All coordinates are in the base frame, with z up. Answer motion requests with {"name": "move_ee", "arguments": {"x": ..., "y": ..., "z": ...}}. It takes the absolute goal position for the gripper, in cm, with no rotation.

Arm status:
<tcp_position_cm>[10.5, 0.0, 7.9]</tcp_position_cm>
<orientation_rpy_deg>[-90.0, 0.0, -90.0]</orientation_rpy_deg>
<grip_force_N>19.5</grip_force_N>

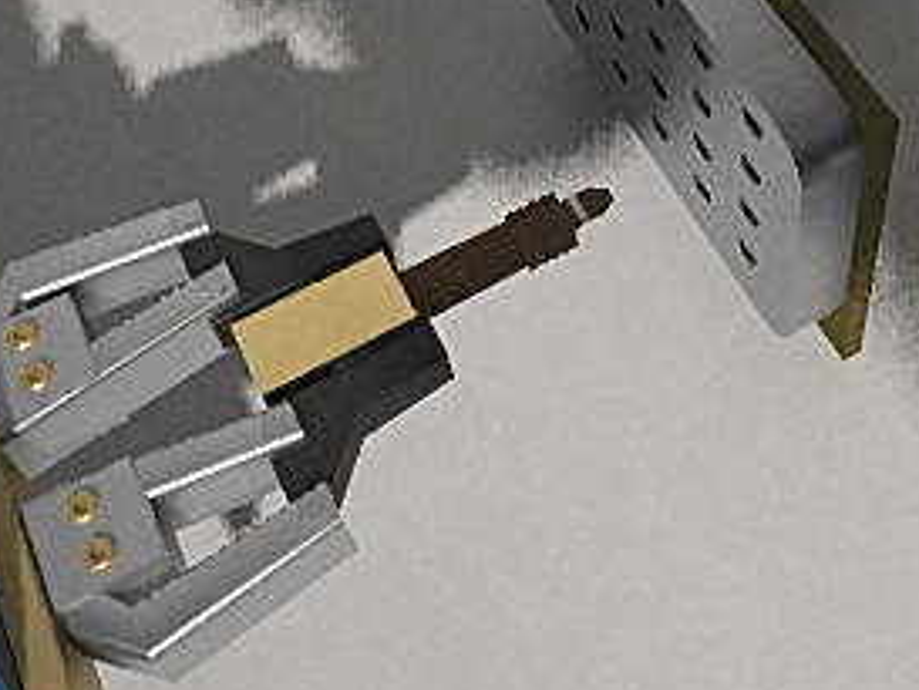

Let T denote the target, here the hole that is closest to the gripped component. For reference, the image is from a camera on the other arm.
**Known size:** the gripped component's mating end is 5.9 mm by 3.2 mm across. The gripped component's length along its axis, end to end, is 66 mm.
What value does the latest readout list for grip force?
19.5 N
